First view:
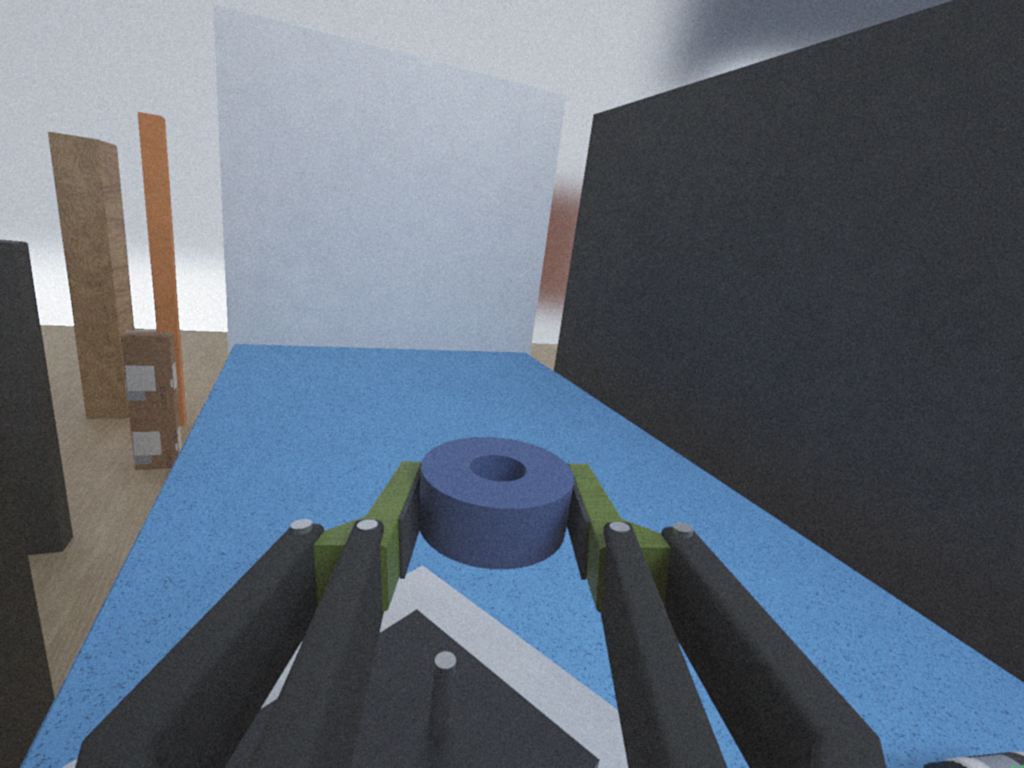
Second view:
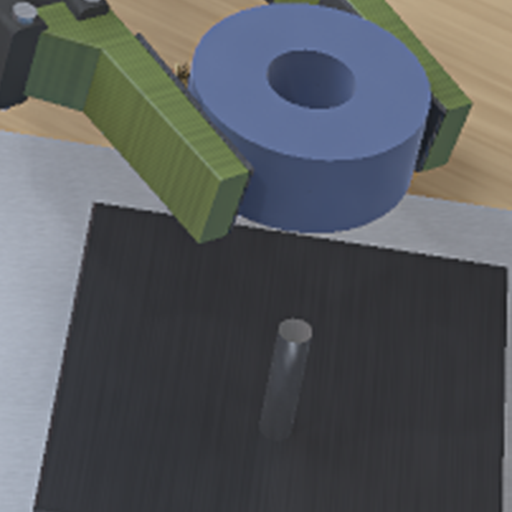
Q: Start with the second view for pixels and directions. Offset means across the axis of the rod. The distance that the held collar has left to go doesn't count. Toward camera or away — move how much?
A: 7.0 mm away from the camera.
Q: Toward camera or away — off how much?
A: 7.0 mm toward the camera.
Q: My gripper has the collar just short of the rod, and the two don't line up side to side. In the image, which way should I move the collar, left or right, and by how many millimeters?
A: Right, 6.9 mm
